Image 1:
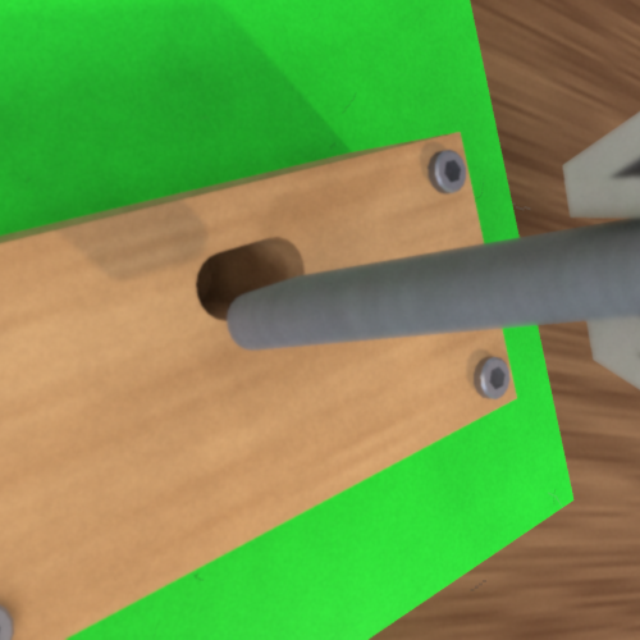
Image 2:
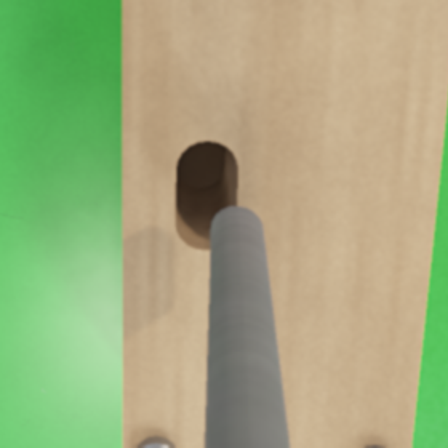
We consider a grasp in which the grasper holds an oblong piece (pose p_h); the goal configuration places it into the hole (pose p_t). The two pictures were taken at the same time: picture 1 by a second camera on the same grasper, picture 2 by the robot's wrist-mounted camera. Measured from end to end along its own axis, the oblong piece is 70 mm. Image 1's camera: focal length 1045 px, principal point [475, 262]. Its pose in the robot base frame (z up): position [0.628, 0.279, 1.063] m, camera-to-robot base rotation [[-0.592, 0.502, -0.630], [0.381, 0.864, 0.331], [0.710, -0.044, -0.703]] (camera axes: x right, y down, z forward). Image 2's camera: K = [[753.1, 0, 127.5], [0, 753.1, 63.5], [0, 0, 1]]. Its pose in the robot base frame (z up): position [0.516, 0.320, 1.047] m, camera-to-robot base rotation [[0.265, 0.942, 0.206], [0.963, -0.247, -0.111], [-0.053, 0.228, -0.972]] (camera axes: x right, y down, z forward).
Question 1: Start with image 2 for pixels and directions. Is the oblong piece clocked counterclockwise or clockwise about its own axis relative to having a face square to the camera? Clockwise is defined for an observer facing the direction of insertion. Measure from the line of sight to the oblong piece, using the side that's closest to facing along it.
clockwise

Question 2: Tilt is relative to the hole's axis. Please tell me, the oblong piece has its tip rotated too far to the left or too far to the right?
Too far to the right.

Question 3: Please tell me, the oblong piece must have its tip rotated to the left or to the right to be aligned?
To the left.

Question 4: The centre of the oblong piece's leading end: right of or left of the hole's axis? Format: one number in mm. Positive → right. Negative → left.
2.8

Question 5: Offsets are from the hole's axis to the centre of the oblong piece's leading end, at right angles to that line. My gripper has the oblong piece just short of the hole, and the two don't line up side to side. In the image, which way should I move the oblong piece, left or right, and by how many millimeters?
Left, 2.8 mm

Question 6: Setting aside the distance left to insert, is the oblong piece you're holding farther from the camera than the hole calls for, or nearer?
Farther

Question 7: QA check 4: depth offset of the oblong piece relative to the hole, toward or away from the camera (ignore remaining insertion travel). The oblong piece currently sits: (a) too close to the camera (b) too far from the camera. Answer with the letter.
b

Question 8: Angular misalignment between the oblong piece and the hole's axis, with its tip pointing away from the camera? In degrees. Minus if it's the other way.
1

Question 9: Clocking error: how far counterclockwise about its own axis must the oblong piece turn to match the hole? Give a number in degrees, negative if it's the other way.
0

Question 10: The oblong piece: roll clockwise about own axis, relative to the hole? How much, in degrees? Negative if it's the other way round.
0

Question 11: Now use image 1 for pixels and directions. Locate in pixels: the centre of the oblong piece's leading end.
[279, 311]

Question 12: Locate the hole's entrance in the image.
[252, 278]

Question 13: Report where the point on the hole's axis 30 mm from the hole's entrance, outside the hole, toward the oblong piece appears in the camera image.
[403, 268]

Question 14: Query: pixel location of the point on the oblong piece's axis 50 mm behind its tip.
[597, 269]

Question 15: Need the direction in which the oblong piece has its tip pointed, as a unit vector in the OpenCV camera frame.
[-0.70, 0.11, 0.71]

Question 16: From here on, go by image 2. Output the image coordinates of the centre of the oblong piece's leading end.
[236, 258]

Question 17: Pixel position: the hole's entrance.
[206, 196]

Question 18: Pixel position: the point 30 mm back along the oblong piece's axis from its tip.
[242, 411]

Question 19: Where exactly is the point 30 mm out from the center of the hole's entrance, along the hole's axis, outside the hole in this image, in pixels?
[220, 310]

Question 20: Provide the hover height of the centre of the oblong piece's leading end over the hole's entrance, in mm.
10.4 mm

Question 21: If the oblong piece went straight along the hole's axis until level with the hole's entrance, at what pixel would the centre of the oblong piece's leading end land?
[229, 224]

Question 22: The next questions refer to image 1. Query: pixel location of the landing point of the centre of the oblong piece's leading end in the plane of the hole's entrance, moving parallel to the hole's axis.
[232, 312]

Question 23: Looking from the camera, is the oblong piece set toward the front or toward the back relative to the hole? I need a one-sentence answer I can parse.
It is set toward the front.

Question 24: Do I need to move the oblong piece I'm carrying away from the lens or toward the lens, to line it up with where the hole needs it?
I need to move it away from the lens.
